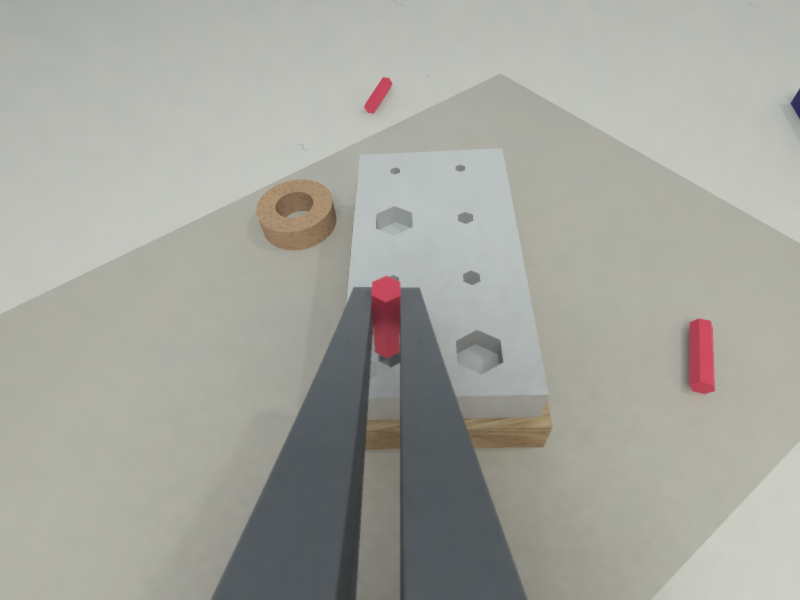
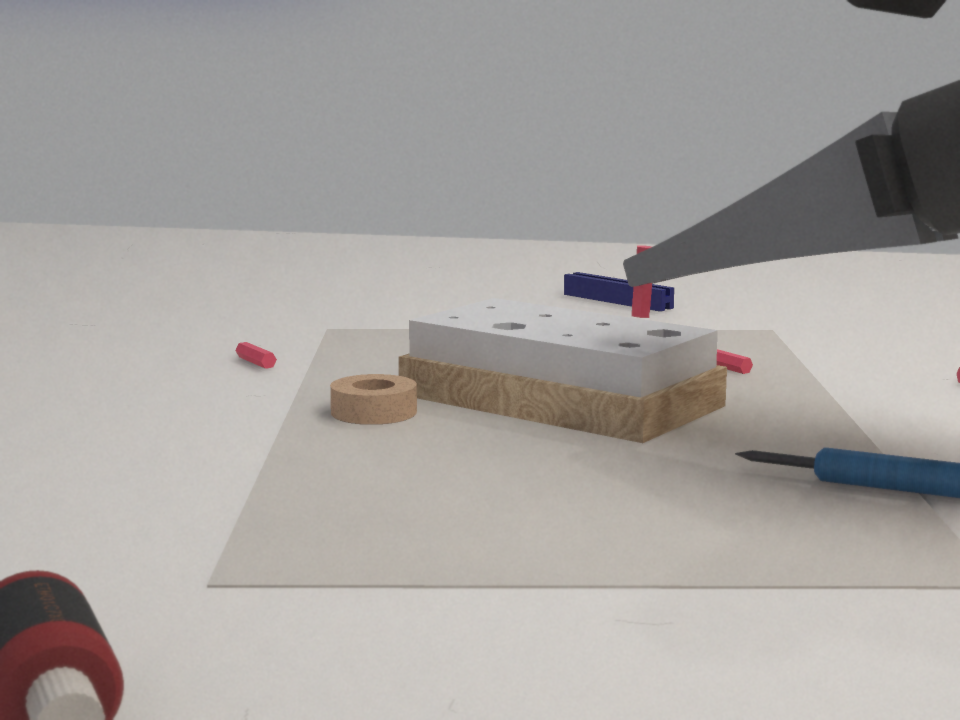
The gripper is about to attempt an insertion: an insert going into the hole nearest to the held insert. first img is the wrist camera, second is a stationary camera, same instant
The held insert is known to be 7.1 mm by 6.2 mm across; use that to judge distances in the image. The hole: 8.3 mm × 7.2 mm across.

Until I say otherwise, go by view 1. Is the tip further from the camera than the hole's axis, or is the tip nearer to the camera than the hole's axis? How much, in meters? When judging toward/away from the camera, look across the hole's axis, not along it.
Nearer, 0.004 m
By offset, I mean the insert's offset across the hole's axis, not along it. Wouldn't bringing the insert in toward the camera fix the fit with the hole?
No
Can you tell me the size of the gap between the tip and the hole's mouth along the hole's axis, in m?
0.011 m
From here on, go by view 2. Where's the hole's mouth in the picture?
[629, 345]
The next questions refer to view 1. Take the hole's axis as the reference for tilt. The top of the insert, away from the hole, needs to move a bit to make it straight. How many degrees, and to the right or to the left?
4° to the left
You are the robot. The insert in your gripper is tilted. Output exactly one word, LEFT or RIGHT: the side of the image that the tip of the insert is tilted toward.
LEFT
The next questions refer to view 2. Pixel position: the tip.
[640, 316]
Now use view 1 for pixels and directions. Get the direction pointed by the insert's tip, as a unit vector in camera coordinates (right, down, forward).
[-0.01, 0.59, 0.80]
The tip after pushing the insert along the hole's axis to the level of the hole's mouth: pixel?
[390, 366]
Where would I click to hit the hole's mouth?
[391, 353]
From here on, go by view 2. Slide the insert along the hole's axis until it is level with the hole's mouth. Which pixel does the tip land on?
[639, 346]
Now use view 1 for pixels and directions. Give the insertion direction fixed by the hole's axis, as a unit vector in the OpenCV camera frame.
[0.06, 0.61, 0.79]
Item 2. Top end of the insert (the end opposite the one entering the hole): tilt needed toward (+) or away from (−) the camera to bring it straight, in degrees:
-2°
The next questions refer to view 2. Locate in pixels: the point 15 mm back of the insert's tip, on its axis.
[643, 273]
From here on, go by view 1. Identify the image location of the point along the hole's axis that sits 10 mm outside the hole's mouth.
[388, 333]
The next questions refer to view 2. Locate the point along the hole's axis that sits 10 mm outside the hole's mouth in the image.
[630, 316]
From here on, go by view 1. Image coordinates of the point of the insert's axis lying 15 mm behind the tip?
[386, 312]
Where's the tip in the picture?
[387, 345]
